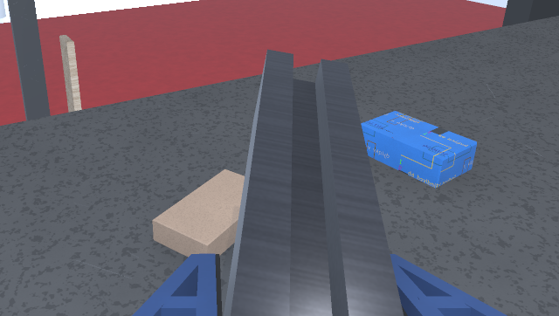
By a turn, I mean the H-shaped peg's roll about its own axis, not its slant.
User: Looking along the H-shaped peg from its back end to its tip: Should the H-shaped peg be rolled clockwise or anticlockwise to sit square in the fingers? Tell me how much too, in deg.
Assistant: Anticlockwise, 7.5°
